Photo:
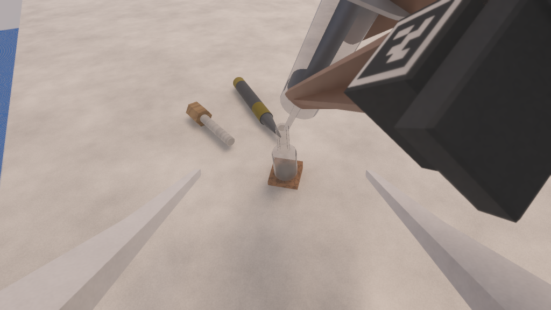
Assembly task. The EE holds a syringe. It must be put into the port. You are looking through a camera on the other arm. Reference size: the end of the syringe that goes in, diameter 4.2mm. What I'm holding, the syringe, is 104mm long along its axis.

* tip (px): (286, 128)
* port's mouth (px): (282, 127)
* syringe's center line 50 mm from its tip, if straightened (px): (281, 57)
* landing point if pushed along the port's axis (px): (286, 130)

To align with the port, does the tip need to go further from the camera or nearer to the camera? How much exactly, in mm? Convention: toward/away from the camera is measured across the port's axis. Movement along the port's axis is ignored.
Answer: further, 2.8 mm

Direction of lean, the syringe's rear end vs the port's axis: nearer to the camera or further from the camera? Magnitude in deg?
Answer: nearer, 5 deg

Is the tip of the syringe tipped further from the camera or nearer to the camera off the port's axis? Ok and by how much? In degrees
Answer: further, 5 deg

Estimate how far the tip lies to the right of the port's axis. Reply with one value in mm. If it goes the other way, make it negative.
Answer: 2.5

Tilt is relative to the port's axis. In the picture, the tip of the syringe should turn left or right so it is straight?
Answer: right

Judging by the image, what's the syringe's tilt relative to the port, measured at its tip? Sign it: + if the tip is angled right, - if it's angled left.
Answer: -20°
